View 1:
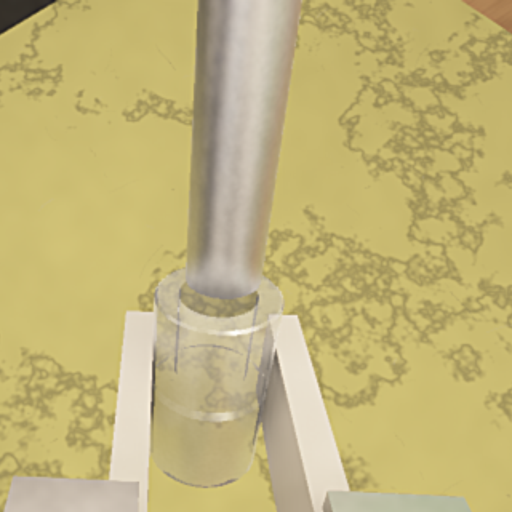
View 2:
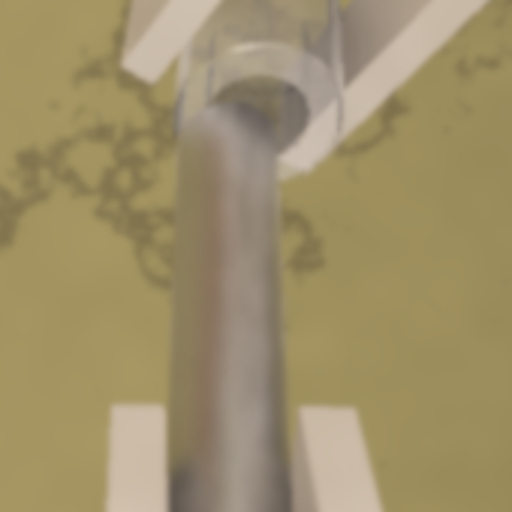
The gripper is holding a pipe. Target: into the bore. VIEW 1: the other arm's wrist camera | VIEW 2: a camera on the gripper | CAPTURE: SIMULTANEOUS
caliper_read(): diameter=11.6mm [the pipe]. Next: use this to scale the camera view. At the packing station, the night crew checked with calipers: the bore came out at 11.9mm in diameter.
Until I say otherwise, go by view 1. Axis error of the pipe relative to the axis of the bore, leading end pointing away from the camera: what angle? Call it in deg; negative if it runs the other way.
2

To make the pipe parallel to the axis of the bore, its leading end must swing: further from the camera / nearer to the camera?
nearer

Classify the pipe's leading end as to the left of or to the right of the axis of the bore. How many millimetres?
0.4 mm right

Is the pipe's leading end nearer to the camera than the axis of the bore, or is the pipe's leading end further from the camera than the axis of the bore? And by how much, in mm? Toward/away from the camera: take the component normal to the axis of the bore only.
4.4 mm further
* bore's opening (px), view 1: (218, 294)
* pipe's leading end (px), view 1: (223, 277)
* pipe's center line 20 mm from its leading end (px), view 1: (235, 148)
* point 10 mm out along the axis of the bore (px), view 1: (225, 233)
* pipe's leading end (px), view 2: (226, 145)
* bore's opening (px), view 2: (256, 120)
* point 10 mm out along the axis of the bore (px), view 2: (254, 177)
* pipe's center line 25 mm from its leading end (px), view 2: (227, 292)
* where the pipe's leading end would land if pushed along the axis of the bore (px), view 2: (226, 142)
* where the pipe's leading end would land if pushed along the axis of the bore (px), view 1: (222, 279)

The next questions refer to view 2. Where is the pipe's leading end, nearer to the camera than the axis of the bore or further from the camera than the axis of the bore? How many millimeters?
3.0 mm further

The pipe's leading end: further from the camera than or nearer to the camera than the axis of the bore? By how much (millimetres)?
3.0 mm further
